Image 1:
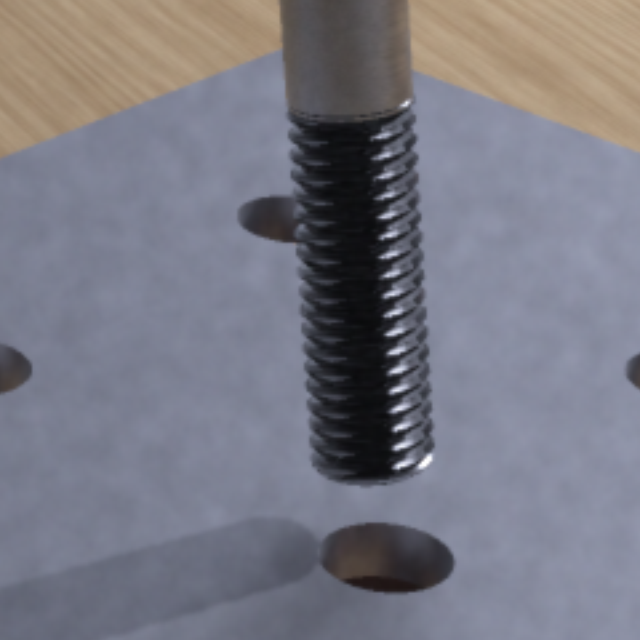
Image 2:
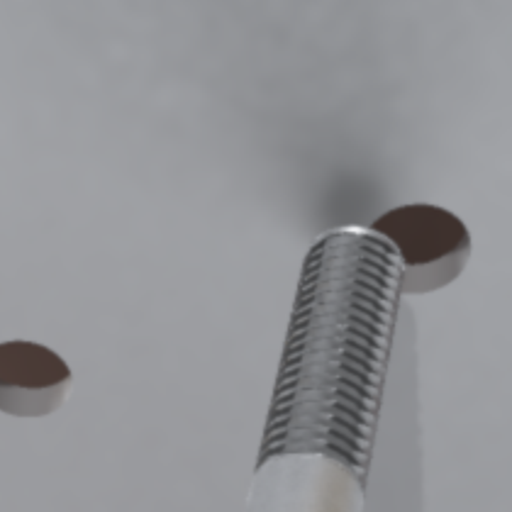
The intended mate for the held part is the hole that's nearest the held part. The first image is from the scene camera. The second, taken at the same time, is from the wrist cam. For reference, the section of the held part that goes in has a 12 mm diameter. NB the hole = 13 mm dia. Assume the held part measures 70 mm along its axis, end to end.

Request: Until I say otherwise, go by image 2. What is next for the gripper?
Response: Swing the held part's back end 8° right and 4° to the near side, pivoting on its tip. Shift the held part 7 mm right and 3 mm to the far side. Then slide it straight in.
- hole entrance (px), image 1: (386, 557)
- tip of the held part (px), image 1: (373, 462)
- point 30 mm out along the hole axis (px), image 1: (415, 270)
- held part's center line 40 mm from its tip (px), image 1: (347, 61)
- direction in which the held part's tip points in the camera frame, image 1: [0.04, 0.93, 0.37]
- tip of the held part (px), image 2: (354, 263)
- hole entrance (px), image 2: (415, 249)
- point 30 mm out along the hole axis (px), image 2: (425, 414)
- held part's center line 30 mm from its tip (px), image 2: (316, 449)
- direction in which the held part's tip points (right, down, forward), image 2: [0.23, -0.76, 0.60]
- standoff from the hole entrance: 6 mm
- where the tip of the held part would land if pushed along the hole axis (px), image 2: (354, 233)
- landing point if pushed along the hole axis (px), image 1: (367, 516)
